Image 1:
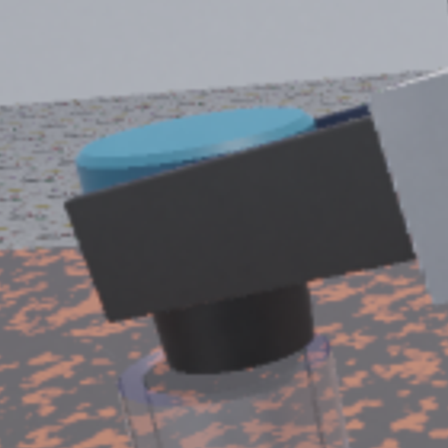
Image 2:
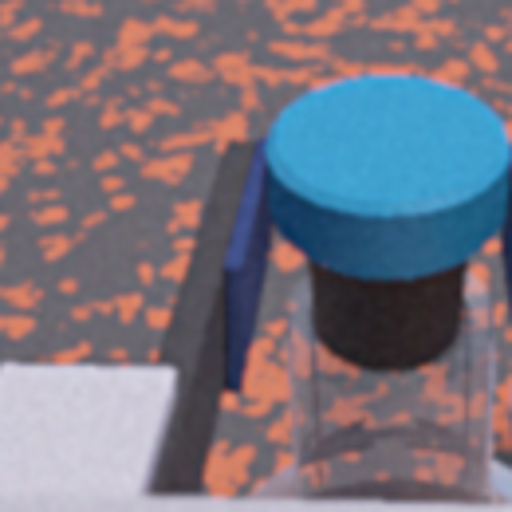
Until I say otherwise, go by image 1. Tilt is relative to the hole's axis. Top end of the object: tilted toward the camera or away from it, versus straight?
Away

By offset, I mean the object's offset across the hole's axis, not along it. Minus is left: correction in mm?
-2.3 mm

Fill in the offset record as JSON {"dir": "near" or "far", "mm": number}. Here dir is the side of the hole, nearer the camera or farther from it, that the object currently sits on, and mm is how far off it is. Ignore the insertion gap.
{"dir": "near", "mm": 2.3}

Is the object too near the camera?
Yes
